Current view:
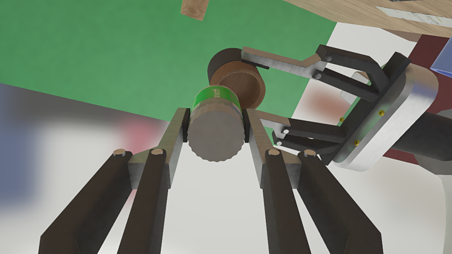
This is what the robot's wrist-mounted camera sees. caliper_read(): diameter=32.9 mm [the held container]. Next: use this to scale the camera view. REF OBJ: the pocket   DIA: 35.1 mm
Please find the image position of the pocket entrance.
(238, 94)

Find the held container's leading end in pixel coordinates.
(216, 106)

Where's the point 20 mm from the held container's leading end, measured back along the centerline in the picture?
(216, 116)

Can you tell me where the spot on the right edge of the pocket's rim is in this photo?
(260, 88)

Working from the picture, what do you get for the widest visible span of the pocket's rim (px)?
45

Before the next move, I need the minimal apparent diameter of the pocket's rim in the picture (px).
37

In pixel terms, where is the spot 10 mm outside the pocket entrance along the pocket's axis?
(241, 101)

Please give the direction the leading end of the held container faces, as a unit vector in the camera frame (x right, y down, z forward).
[-0.03, -0.42, 0.91]

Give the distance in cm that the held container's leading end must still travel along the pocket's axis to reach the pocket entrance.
1.45 cm

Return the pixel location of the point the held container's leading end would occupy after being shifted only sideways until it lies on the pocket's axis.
(242, 104)

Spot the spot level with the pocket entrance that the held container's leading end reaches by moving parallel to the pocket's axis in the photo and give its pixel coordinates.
(214, 95)

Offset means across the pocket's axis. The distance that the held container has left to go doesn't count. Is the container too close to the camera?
Yes.

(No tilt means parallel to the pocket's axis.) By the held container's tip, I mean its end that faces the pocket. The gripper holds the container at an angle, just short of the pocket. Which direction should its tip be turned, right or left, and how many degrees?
Left, 2 degrees

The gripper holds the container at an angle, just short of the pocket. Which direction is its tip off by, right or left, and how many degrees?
Right, 2 degrees

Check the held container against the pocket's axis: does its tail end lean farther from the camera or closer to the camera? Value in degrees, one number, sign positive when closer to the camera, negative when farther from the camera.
+16

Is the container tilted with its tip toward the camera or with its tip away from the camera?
It's tilted 16° with its tip away from the camera.
